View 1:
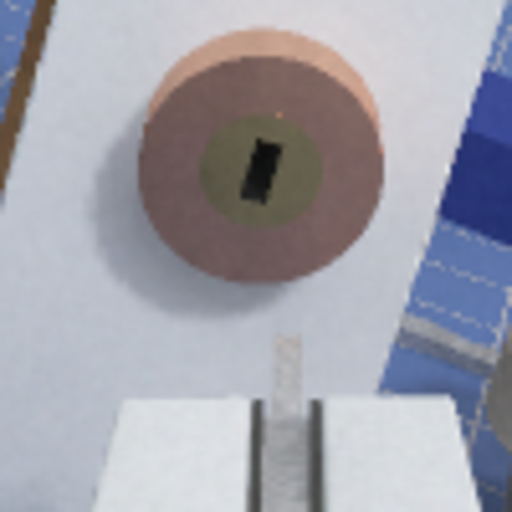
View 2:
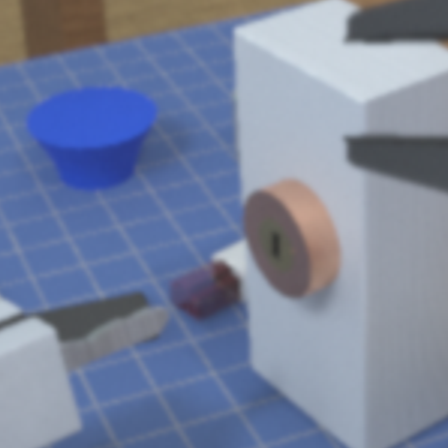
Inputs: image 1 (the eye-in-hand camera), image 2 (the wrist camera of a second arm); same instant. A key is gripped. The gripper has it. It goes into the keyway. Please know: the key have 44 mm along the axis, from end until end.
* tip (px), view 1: (287, 343)
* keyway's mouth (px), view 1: (261, 171)
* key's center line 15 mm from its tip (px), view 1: (286, 437)
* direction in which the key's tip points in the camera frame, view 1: [-0.06, -0.23, 0.97]
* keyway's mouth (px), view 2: (276, 245)
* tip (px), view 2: (166, 312)
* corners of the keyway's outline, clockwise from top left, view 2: (271, 229), (279, 234), (280, 261), (272, 255)
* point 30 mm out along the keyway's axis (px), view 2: (152, 297)
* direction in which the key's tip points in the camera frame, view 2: [0.78, -0.28, 0.56]
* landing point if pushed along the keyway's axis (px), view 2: (286, 260)
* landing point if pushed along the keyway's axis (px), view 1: (289, 199)

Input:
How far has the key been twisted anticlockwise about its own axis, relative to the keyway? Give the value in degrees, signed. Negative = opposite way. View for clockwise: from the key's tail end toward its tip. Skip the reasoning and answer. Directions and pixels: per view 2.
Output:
16

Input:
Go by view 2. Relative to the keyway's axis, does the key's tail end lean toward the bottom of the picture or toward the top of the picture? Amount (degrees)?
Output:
0 degrees

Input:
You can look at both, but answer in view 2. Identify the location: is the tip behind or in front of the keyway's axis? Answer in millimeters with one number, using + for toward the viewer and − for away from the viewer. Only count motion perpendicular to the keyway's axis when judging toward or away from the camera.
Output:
1

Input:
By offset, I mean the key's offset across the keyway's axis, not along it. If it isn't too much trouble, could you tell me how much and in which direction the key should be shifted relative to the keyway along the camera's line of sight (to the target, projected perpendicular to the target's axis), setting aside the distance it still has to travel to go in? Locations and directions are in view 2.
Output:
1 mm away from the camera
